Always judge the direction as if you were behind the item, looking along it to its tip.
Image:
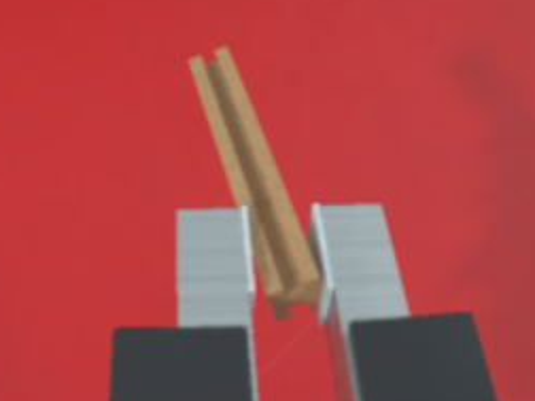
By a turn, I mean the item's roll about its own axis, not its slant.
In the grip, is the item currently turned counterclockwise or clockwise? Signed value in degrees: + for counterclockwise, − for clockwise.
16
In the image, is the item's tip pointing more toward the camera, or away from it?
away
